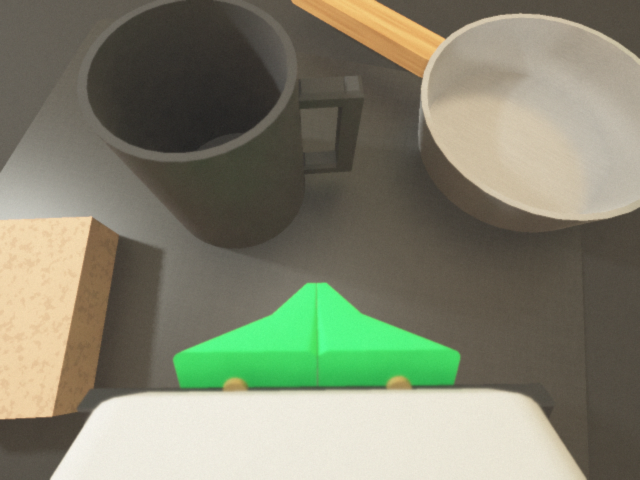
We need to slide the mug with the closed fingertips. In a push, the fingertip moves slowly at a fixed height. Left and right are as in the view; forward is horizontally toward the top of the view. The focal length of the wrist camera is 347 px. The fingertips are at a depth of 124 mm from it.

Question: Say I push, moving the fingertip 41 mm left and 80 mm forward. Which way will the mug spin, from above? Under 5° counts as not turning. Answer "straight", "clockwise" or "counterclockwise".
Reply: straight

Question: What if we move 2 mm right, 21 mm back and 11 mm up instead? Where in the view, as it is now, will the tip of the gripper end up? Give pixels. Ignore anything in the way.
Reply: (324, 361)

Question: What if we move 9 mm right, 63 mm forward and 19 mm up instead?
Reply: (340, 117)

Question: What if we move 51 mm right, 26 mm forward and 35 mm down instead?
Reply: (423, 257)

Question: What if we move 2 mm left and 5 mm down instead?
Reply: (312, 300)
